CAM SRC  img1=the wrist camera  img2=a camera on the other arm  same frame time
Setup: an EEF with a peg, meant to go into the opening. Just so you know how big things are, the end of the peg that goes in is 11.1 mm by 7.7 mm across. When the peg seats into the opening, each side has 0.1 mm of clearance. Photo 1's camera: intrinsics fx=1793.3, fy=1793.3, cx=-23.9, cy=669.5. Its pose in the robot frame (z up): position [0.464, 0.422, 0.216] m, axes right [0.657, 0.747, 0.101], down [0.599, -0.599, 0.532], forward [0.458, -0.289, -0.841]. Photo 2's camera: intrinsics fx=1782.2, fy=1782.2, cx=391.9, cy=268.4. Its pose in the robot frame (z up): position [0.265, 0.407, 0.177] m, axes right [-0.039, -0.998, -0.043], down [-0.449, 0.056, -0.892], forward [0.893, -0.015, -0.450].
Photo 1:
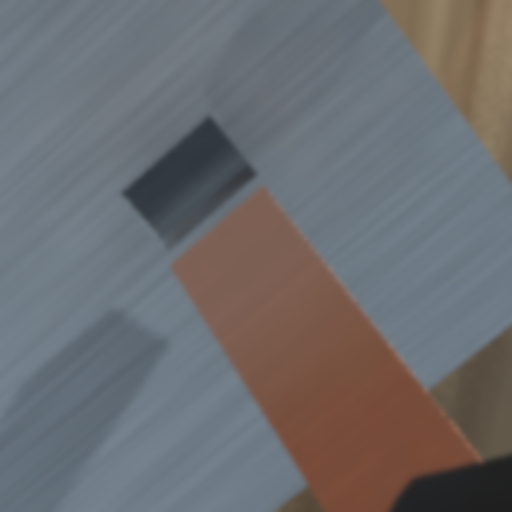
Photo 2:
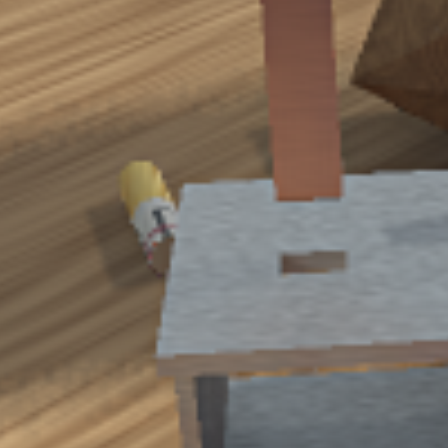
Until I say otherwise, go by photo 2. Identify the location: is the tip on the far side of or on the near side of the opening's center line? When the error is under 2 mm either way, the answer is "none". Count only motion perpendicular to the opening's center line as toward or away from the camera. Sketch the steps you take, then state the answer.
Photo 2: tip at (309, 194), opening at (313, 262)
Photo 1: tip at (236, 250), opening at (188, 184)
Let g be the gap along the axis, d the offset away from photo 2's camera, and s the offset to the right in photo 2
s ≈ 0.2 mm
In photo 2 it looks 11.1 mm out along the axis: 0.9 g + 0.44 d = 11.1
In photo 1 it looks 7.6 mm out along the axis: 0.36 g + 0.92 d + 0.12 s = 7.6
Solving: g = 10.3 mm, d = 4.2 mm
Final answer: far side

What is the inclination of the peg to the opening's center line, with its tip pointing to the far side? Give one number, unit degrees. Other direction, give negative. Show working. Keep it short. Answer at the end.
If it were straight, the peg would be seen about 66° from end-on
It's seen about 74° from end-on
Its back end leans 74 - 66 = 8° to the far side, so its tip points to the near side
Final answer: -8
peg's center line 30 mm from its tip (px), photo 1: (350, 409)
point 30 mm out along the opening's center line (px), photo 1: (260, 293)
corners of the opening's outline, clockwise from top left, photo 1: (119, 194), (209, 114), (258, 174), (168, 251)
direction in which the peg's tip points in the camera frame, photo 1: [-0.19, -0.61, 0.77]
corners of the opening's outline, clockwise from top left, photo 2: (280, 253), (347, 249), (348, 271), (279, 274)
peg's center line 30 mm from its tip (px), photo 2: (297, 14)
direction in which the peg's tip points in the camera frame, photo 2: [0.05, 0.95, 0.32]
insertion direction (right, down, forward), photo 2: [0.04, 0.89, 0.45]
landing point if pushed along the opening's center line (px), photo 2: (313, 251)
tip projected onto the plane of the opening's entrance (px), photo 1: (213, 215)

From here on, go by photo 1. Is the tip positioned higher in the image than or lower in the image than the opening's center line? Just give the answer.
lower

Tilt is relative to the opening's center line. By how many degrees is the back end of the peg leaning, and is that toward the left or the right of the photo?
5°, toward the right.

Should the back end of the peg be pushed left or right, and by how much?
Left, 5°
